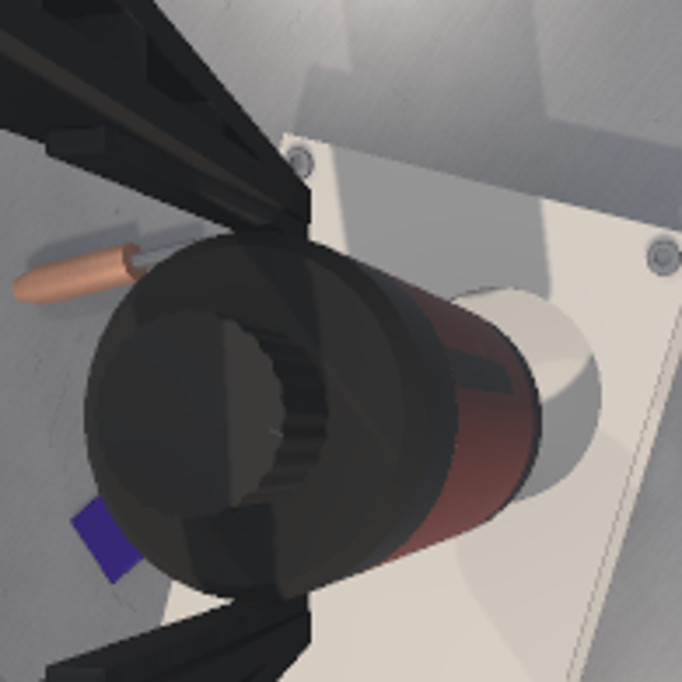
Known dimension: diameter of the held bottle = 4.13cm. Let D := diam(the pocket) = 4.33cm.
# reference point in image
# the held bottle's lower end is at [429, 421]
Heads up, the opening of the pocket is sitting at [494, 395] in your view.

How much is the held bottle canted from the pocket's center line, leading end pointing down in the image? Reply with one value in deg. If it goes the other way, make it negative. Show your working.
Leading end at [429, 421]
50 mm back along its center line: [329, 418]
If it were straight, that would be at [303, 436]
The difference has a component of 15.4 px up in the image
At about 7.49 px/mm, that's 15.4 / 7.49 = 2.1 mm
Its back end leans asin(2.1 / 50) = 2° that way, so its leading end points down in the image
So: 2
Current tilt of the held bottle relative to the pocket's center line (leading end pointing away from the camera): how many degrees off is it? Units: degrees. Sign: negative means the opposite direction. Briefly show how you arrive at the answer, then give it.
If it were straight, the held bottle would be seen about 20° from end-on
It's seen about 15° from end-on
Its back end leans 20 - 15 = 5° toward the camera, so its leading end points away from the camera
So: 5
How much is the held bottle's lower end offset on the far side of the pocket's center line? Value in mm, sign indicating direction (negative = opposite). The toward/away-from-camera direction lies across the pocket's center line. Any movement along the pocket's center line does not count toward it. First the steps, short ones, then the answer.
Leading end at [429, 421], pocket at [494, 395]
Gap along the axis ≈ 28.8 mm
Pushed straight in, it lands at [477, 415]
Its miss has a component of 18.7 px away from the camera
Scale that way ≈ 4.76 px/mm
Offset = 18.7 / 4.76 = 3.9 mm
So: 3.9
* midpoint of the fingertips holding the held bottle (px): [289, 417]
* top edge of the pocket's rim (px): [484, 288]
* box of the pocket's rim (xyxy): [395, 288, 600, 502]
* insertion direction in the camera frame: [0.33, -0.05, 0.94]
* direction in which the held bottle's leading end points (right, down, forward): [0.26, 0.00, 0.97]
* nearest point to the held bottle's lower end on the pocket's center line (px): [448, 398]
